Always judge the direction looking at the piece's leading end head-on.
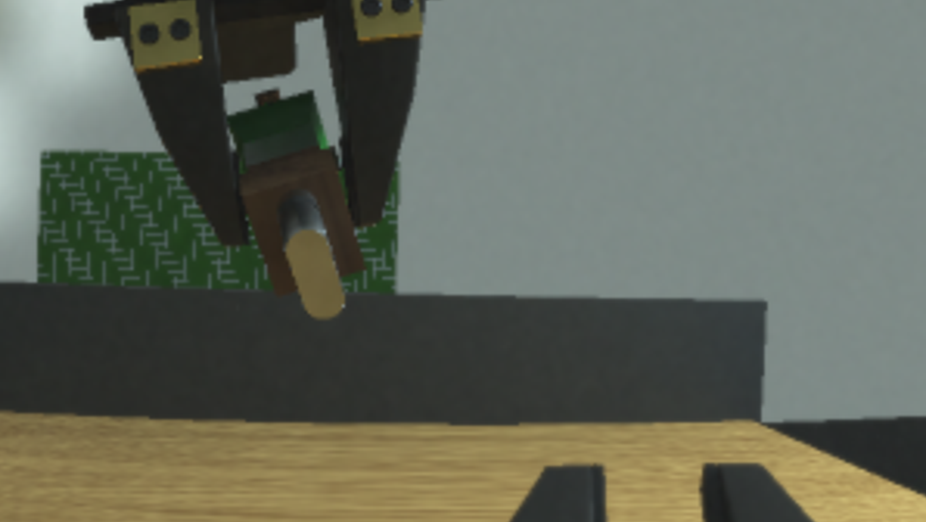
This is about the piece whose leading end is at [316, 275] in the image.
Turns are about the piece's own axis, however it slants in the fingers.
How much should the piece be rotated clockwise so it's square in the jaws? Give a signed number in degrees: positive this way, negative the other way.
10
